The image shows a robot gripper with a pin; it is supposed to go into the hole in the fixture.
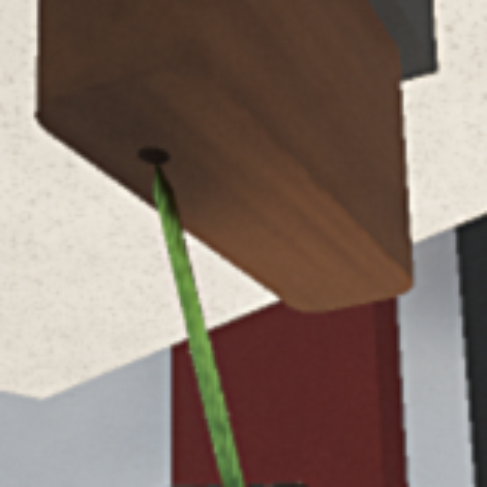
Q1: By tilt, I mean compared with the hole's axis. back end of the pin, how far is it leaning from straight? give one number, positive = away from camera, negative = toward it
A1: +6°
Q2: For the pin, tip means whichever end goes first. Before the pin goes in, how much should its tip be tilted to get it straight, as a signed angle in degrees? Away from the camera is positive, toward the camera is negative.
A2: +6°
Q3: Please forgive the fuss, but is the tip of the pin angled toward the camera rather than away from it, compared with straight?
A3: Yes
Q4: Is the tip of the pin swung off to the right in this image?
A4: No.
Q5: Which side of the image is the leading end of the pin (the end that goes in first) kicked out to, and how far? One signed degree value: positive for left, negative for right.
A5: 12°
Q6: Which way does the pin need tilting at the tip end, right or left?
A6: Right
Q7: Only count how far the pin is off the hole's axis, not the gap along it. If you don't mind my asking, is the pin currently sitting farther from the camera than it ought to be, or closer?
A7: farther
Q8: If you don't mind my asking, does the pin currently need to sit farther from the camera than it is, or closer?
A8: closer
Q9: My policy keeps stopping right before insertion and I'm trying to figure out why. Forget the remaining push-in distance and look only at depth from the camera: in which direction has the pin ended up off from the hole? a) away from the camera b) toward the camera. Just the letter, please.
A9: a
